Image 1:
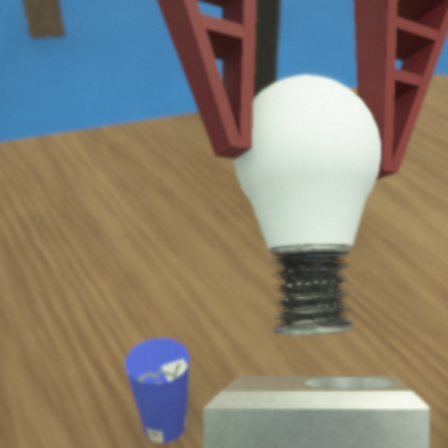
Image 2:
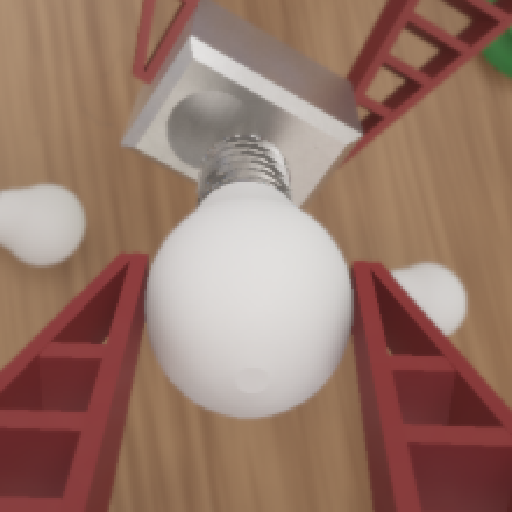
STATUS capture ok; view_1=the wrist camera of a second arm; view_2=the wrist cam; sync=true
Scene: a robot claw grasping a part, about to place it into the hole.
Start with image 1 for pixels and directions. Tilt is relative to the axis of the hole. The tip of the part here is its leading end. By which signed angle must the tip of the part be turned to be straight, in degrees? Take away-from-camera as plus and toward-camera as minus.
-2°
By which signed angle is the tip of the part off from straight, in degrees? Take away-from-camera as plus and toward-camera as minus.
+2°
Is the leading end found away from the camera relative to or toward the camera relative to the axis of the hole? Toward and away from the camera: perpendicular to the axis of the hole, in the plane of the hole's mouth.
toward
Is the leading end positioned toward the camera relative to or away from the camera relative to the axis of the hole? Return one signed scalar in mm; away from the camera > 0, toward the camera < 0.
-1
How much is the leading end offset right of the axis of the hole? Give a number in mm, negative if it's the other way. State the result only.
-6
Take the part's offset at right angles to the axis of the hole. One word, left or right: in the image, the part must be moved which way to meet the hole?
right
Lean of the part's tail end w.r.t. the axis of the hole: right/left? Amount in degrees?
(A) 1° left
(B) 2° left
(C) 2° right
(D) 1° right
B
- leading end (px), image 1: (313, 331)
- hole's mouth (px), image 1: (348, 382)
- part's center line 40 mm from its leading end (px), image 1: (304, 90)
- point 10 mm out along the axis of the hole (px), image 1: (348, 322)
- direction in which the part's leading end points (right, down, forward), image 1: [0.03, 1.00, 0.00]
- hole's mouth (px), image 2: (211, 131)
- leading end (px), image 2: (243, 172)
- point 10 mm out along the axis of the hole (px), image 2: (206, 164)
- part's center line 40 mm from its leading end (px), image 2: (251, 370)
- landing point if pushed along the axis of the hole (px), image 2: (245, 144)
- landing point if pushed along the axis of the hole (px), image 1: (313, 383)
